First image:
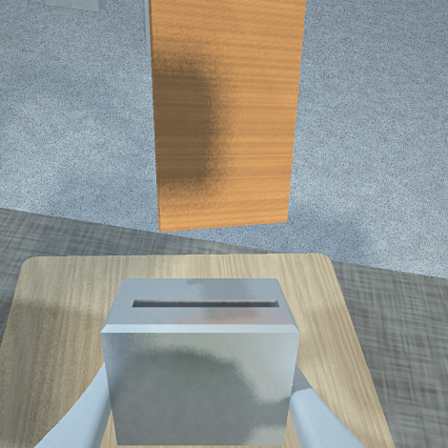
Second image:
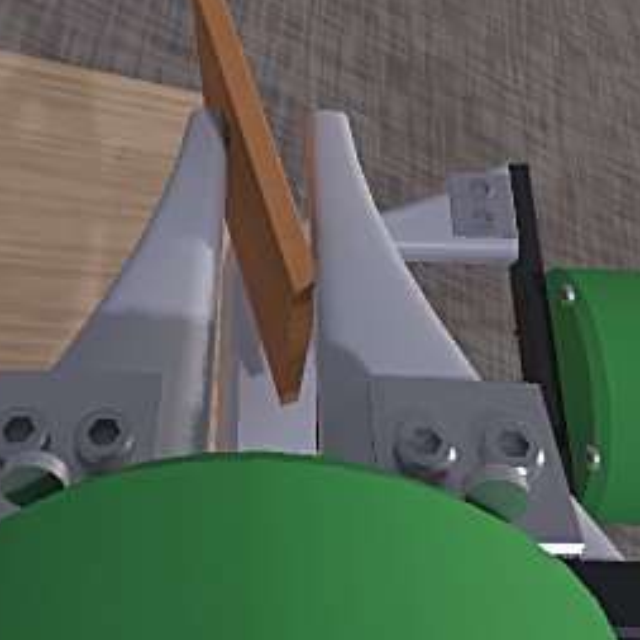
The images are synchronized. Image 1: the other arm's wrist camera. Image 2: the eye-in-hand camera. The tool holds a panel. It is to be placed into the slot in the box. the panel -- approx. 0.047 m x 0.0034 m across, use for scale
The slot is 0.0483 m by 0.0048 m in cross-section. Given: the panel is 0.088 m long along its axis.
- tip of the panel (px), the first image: (225, 225)
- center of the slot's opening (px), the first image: (205, 303)
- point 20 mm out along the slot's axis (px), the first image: (206, 247)
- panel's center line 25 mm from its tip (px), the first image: (227, 149)
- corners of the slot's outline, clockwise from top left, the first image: (134, 299), (277, 299), (279, 307), (131, 307)
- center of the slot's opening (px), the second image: (326, 344)
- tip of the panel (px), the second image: (252, 283)
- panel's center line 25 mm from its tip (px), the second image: (251, 248)
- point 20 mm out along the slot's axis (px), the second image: (341, 324)
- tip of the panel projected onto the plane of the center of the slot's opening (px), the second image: (244, 307)
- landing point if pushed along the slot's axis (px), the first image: (223, 279)

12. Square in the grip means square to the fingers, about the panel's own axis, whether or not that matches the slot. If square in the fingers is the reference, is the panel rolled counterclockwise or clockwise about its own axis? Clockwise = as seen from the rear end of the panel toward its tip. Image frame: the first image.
counterclockwise

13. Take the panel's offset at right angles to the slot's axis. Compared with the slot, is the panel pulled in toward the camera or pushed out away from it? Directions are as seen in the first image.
Pushed out

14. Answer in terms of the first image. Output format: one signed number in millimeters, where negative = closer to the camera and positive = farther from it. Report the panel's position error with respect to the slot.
18.5

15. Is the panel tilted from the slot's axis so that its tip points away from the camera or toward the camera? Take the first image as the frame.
toward

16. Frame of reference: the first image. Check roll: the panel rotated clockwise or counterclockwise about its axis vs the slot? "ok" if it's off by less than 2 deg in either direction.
counterclockwise

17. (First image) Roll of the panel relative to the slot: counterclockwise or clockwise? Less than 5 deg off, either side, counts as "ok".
counterclockwise

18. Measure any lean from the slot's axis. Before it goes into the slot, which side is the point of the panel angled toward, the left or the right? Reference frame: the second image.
It's angled toward the right.

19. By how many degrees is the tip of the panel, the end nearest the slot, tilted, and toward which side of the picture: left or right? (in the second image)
6° to the right

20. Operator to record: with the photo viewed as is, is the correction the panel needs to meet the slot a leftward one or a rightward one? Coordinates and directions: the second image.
Rightward

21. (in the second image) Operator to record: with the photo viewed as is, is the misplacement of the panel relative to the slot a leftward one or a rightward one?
Leftward
